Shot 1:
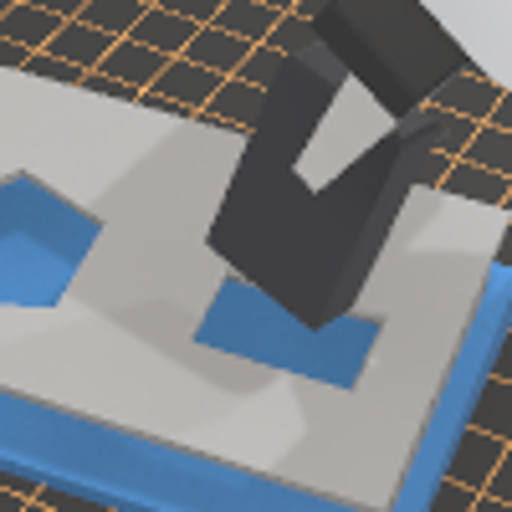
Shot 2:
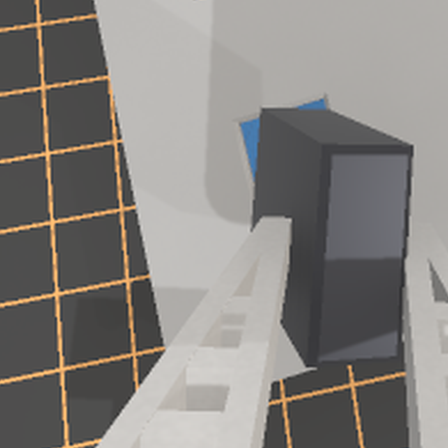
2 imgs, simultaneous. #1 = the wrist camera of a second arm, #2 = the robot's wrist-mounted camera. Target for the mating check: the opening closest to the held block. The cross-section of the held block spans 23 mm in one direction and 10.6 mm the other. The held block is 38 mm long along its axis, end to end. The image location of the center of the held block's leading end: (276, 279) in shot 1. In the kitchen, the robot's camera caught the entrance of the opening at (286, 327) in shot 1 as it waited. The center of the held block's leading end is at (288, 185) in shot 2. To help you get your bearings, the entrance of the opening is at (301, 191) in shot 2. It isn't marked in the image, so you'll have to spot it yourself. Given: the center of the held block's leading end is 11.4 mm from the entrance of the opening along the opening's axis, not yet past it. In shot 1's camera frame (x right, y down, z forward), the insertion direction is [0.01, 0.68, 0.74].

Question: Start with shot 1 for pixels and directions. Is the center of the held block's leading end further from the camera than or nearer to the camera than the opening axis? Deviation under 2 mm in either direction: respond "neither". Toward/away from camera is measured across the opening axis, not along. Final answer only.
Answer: neither
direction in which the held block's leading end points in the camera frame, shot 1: [-0.33, 0.76, 0.56]
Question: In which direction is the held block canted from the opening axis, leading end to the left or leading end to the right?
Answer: left
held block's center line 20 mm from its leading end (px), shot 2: (321, 215)
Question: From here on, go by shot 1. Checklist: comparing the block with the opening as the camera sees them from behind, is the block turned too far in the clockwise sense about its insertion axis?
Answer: Yes
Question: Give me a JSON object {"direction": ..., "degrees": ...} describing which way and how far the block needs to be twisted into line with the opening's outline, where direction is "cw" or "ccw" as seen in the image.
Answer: {"direction": "ccw", "degrees": 18.8}
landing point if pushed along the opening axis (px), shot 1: (277, 325)
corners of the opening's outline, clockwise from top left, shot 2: (237, 123), (322, 97), (367, 263), (278, 291)
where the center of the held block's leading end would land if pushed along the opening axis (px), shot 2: (298, 182)
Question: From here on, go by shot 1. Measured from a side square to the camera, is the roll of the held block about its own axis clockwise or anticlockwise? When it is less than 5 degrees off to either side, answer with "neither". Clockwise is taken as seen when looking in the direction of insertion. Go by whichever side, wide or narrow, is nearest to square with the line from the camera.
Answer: clockwise
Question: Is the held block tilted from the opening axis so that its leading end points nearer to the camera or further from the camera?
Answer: nearer
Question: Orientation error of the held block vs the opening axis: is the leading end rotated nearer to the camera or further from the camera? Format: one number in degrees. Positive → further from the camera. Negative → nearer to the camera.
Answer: -11.4
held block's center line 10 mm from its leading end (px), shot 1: (298, 232)
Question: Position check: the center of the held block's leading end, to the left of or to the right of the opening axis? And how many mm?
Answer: left, 1.5 mm
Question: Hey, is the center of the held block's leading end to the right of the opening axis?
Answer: no
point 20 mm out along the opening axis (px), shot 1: (285, 246)
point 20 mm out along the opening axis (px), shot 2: (281, 198)
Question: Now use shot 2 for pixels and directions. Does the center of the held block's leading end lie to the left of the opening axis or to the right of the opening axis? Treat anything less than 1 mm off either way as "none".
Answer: none
